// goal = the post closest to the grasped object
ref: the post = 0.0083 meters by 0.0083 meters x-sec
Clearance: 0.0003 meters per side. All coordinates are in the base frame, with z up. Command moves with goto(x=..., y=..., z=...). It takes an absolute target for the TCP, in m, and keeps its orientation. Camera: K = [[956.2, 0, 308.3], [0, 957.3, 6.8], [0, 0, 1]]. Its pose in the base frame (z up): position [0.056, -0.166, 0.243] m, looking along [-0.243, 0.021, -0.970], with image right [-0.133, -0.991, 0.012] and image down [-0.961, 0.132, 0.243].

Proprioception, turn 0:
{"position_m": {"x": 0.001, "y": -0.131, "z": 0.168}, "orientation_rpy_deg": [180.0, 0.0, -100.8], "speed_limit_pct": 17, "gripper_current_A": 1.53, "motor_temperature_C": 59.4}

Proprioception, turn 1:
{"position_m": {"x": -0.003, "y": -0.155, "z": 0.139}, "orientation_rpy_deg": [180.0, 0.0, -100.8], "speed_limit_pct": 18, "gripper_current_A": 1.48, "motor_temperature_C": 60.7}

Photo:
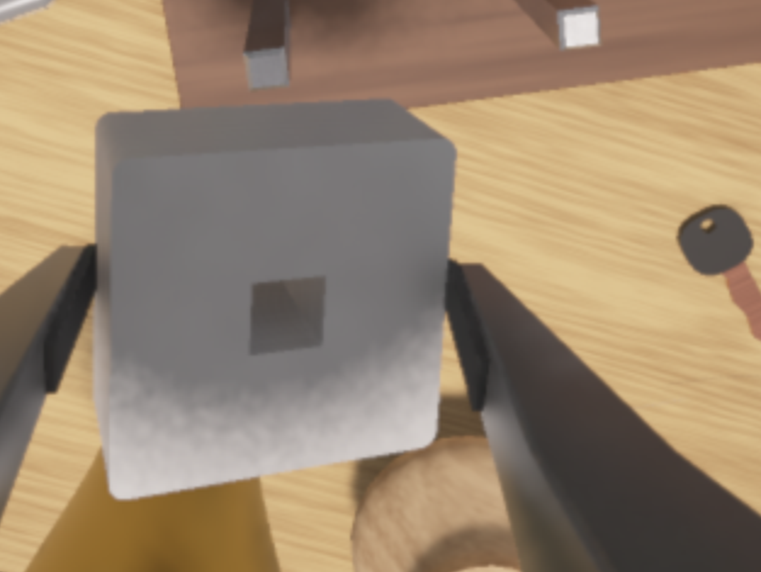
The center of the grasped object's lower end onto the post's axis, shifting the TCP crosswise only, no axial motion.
goto(x=0.000, y=-0.155, z=0.139)
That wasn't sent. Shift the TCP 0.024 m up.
goto(x=-0.003, y=-0.155, z=0.163)
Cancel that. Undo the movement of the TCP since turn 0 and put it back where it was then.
goto(x=0.001, y=-0.131, z=0.168)
